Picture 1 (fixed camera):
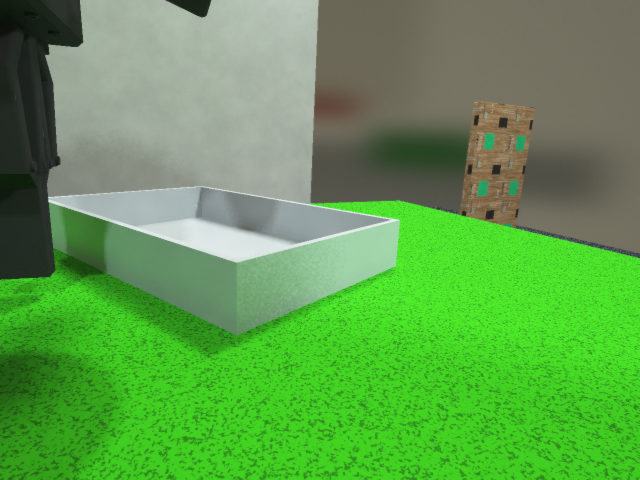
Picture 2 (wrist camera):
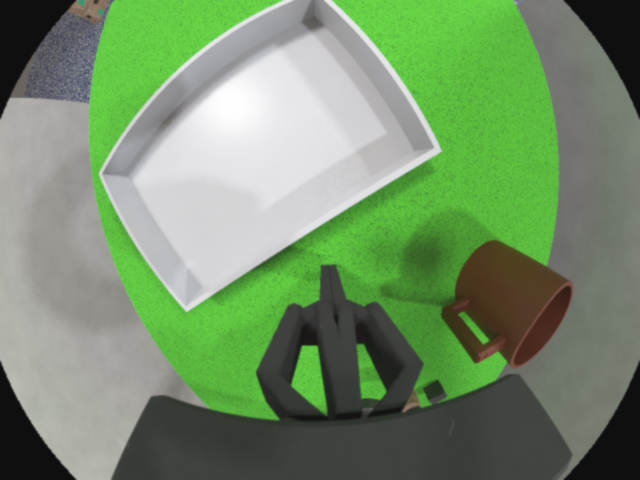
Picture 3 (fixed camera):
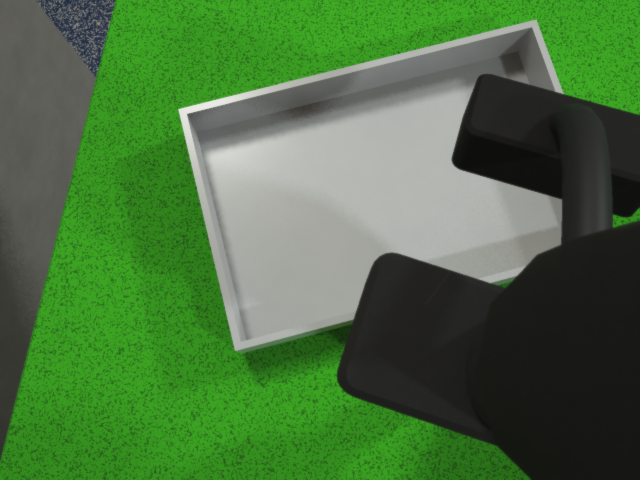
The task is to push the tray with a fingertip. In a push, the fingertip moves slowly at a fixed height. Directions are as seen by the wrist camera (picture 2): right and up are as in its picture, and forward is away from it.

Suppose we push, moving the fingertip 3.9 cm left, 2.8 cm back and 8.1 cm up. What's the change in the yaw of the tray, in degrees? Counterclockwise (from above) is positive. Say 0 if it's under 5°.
11
